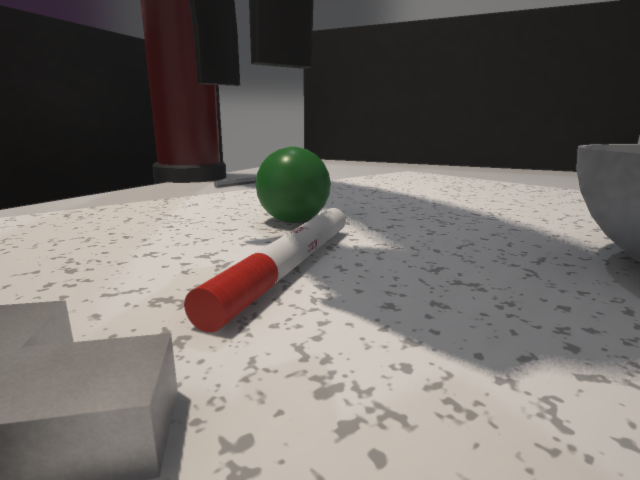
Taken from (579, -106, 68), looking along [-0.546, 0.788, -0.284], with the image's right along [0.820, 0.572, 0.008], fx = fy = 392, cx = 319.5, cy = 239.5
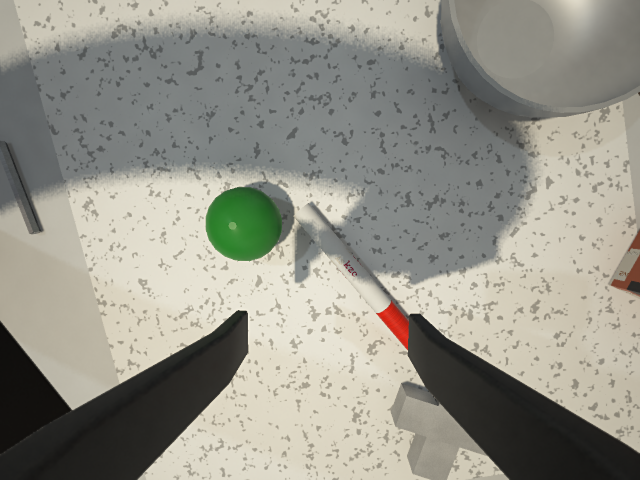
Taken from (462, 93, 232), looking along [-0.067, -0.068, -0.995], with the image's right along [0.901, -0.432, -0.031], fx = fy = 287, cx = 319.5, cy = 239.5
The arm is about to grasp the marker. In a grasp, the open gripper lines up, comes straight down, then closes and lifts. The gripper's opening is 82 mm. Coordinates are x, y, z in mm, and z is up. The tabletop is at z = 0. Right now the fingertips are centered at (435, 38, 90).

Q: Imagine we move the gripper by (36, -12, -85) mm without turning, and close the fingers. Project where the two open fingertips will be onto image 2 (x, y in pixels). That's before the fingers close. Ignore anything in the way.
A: (323, 284) and (426, 286)

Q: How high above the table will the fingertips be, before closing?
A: 5 mm

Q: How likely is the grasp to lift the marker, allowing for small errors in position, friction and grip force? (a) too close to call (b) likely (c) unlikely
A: b
